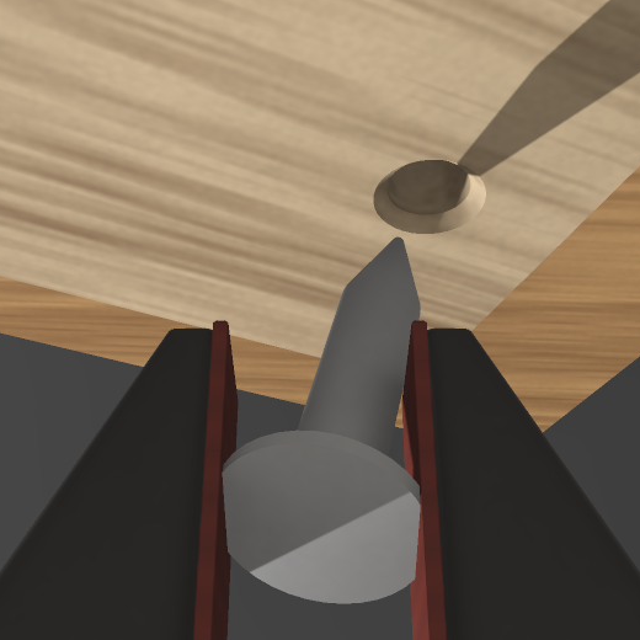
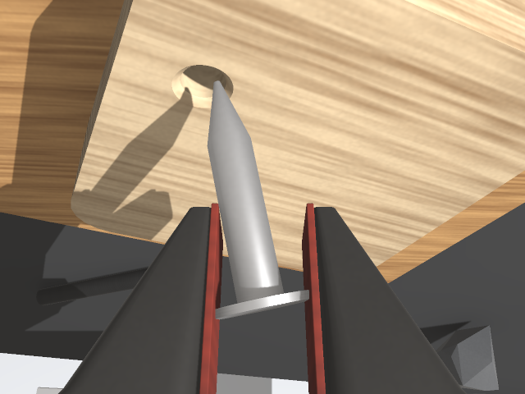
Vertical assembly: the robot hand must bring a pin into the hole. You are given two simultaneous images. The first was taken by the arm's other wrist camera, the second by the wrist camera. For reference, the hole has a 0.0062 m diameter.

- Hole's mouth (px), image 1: (429,198)
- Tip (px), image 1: (398,241)
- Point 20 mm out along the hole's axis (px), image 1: (447,436)
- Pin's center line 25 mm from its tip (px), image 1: (334,473)
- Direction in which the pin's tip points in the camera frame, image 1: [0.20, -0.58, 0.79]
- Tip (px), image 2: (216,82)
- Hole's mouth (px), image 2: (202,87)
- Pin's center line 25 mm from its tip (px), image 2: (255,273)
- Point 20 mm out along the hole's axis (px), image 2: (192,215)
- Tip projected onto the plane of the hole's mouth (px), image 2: (217,72)
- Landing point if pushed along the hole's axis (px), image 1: (397,223)
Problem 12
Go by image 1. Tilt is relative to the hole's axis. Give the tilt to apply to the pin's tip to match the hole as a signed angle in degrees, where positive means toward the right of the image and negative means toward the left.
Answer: -10°
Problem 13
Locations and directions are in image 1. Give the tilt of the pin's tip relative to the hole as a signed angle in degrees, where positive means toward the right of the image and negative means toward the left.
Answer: +10°
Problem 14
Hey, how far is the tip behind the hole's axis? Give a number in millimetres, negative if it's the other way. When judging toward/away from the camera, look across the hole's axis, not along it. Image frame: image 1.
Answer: 2.6
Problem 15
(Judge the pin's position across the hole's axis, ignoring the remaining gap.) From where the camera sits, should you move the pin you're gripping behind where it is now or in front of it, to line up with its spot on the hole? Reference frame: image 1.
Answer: In front
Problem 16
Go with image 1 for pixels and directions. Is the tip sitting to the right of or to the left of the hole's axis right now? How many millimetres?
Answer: Left, 2.5 mm
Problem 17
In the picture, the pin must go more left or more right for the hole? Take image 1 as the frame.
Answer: More right
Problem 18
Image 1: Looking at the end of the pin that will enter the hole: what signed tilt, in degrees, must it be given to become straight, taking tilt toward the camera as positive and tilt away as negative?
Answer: 19°
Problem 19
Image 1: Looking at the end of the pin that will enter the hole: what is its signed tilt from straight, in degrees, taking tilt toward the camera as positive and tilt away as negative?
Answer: -19°
